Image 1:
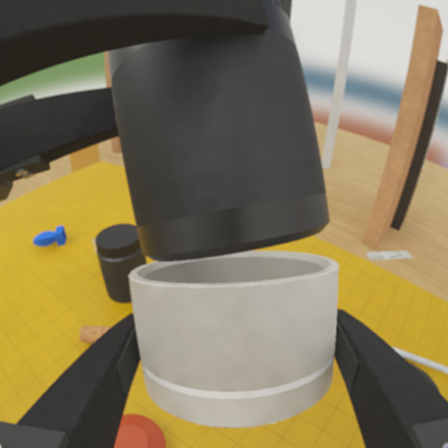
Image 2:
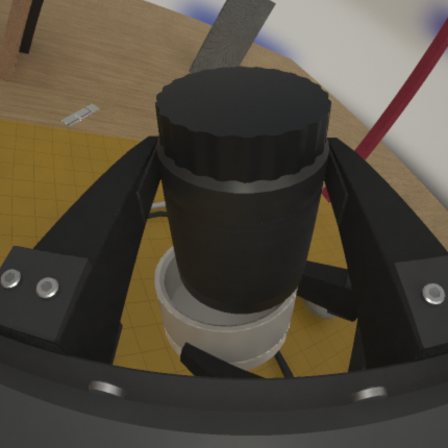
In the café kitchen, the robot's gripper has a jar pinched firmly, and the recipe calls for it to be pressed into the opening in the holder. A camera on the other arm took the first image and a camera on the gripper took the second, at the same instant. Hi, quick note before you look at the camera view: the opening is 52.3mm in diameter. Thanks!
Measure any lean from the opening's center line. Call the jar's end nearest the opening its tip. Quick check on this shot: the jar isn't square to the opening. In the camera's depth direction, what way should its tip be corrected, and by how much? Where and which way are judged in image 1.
Toward the camera, 2°

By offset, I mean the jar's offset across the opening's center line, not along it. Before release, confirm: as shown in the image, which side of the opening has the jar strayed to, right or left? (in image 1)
Right

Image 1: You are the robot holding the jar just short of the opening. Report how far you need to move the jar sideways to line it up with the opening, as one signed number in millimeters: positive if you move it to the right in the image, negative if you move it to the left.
-1 mm

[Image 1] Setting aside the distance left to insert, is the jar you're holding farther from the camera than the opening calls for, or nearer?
Nearer

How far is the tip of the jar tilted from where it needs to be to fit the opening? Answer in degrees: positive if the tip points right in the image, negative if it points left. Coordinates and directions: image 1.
+7°

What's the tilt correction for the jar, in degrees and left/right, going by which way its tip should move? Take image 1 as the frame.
7° left
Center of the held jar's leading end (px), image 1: (236, 239)
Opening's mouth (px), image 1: (233, 262)
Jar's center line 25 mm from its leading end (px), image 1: (220, 149)
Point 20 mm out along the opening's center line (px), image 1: (229, 194)
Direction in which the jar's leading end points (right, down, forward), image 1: [0.17, 0.93, 0.31]
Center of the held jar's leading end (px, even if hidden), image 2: (241, 262)
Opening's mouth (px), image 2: (226, 272)
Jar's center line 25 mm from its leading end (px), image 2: (241, 219)
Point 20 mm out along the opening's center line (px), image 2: (225, 237)
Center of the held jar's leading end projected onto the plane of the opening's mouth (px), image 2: (240, 274)
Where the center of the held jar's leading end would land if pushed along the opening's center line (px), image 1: (238, 265)

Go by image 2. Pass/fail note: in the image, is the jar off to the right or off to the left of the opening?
Off to the right

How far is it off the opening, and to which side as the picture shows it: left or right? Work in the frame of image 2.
6 mm to the right

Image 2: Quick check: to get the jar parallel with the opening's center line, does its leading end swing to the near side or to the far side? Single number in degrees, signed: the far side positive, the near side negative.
-8

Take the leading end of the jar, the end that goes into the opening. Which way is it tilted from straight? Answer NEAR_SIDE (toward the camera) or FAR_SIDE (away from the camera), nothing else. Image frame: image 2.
FAR_SIDE
